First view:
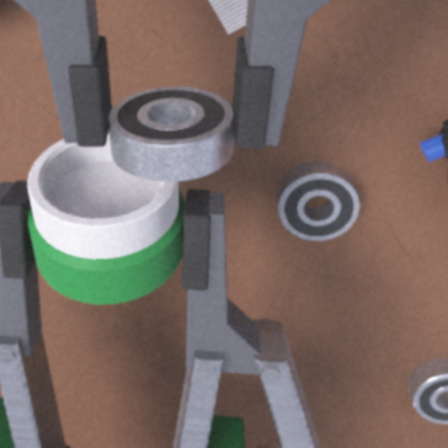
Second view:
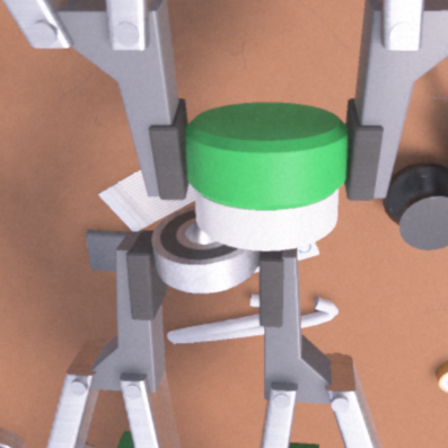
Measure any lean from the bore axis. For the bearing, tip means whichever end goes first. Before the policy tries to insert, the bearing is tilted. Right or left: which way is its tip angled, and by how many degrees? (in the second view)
Left, 3 degrees

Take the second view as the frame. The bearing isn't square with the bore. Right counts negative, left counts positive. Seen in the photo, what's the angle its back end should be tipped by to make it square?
3°

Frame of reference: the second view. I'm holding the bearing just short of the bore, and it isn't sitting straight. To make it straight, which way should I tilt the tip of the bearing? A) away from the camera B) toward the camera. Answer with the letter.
A

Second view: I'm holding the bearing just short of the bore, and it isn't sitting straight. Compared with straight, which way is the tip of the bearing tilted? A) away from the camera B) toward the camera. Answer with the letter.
B

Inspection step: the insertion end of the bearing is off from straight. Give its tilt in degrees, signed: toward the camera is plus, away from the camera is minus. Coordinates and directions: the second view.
7°

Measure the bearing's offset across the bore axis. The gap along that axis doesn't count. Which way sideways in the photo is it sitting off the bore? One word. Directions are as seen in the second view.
left

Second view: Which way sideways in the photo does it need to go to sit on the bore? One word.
right

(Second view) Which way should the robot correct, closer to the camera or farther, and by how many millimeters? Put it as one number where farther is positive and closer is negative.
-4.1 mm
